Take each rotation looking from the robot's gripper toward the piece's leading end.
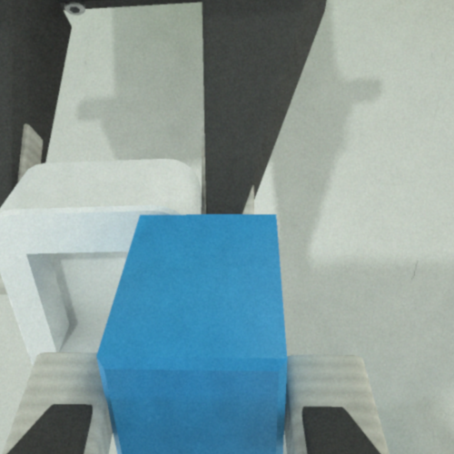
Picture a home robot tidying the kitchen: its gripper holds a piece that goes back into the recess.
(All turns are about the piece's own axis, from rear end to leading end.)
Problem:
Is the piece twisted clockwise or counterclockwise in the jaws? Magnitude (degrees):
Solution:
Counterclockwise, 3°
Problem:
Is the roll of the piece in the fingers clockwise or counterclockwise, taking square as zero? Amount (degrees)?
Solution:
Counterclockwise, 3°
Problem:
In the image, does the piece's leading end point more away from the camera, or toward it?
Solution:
Away
